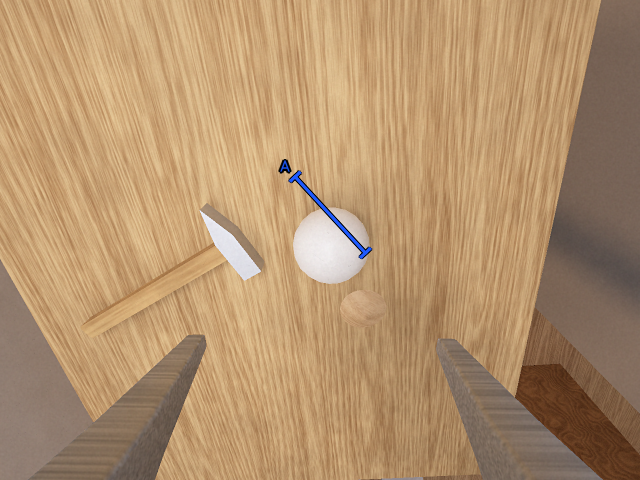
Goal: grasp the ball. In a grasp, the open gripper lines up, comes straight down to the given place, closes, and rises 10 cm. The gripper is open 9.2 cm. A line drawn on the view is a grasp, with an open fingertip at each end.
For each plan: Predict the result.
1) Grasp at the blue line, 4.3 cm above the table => A finger hits the ball on the way in.
